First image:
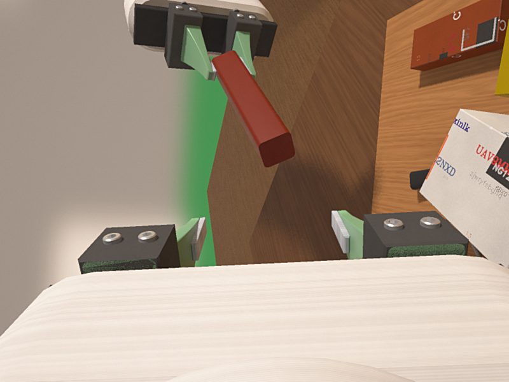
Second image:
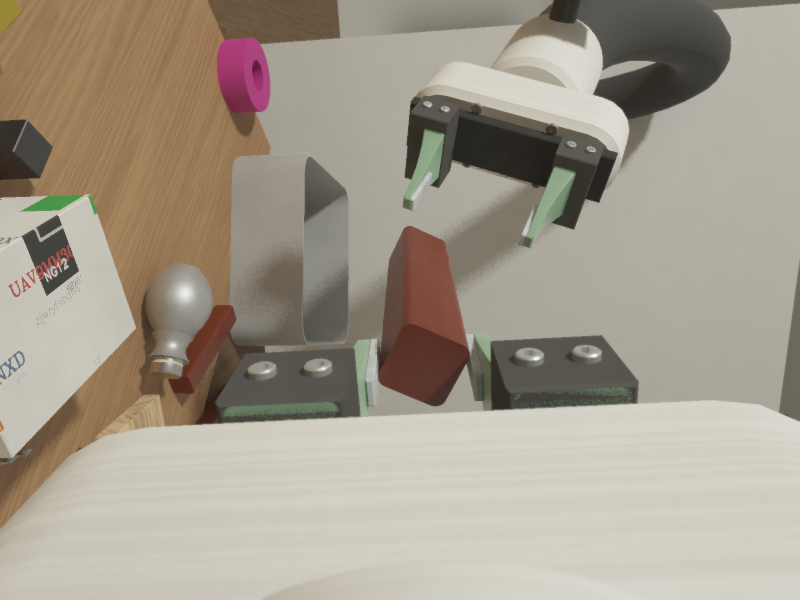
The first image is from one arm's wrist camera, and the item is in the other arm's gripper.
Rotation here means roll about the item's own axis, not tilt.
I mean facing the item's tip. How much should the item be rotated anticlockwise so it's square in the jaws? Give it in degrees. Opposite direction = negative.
-28

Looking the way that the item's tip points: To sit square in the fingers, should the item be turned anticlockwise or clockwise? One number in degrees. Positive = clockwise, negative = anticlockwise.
-28

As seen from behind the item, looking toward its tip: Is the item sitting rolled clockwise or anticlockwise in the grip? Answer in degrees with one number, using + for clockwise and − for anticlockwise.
28

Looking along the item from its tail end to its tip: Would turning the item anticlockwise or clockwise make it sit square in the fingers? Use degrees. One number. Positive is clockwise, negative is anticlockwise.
-28

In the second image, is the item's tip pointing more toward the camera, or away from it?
Away
